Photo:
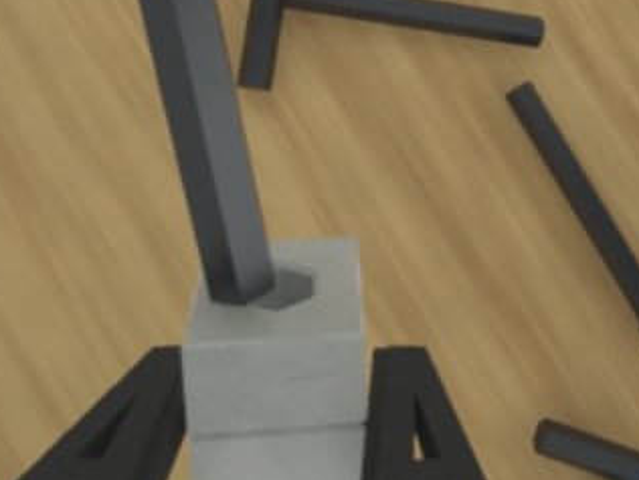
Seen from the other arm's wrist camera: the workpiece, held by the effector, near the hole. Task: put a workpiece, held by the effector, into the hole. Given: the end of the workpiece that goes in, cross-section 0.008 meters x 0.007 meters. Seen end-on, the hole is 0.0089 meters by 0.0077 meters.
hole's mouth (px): [278, 284]
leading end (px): [243, 288]
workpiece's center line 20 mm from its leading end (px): [206, 121]
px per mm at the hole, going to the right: 9.0
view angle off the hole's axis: 57°
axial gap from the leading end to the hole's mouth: 1.1 mm
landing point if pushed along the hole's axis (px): [244, 297]

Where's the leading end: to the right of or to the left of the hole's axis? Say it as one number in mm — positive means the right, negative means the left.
-3.8

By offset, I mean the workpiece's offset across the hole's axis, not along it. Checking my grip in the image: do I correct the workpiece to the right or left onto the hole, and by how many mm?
Right, 3.8 mm

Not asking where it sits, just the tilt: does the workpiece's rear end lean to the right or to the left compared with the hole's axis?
left

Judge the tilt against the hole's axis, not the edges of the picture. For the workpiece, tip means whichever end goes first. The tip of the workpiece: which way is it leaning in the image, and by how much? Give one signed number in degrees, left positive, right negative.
-8°

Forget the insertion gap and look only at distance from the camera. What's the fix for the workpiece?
Move it away from the camera.

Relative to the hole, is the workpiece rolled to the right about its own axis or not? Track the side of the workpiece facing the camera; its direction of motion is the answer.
yes

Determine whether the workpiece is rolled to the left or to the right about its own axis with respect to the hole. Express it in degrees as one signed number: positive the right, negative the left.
5
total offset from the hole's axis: 4.2 mm
